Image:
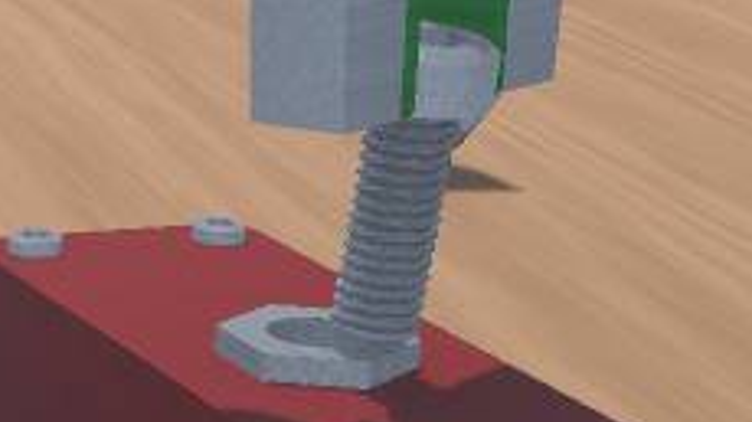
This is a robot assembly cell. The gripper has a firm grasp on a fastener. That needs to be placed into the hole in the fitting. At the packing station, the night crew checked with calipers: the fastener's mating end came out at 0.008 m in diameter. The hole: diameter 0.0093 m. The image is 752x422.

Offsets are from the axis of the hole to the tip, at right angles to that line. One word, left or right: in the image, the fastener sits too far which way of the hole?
right
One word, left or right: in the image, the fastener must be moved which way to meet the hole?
left
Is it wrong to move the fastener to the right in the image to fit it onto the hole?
Yes
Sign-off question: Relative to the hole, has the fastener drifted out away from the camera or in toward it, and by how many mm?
In toward the camera, 3.2 mm
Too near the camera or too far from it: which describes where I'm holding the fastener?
Too near the camera.
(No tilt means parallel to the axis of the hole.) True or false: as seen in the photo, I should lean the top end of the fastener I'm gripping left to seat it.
True
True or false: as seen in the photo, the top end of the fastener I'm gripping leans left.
False
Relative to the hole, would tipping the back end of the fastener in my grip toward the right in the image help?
No
